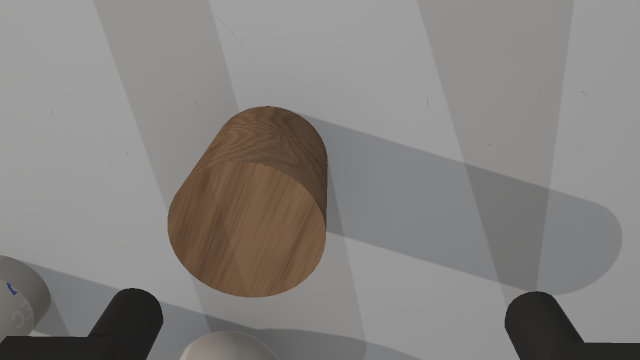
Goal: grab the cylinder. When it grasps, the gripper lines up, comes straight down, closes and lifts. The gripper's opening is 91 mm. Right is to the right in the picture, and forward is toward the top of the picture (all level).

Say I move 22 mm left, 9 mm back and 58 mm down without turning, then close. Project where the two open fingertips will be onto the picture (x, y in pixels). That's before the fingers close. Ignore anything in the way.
(161, 226) and (391, 227)

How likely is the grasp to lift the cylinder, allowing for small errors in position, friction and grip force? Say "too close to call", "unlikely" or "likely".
likely

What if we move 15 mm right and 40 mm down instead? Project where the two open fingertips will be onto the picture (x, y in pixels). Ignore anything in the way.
(244, 233) and (508, 234)

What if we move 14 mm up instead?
(143, 350) and (524, 354)

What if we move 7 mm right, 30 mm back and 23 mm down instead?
(217, 335) and (486, 337)
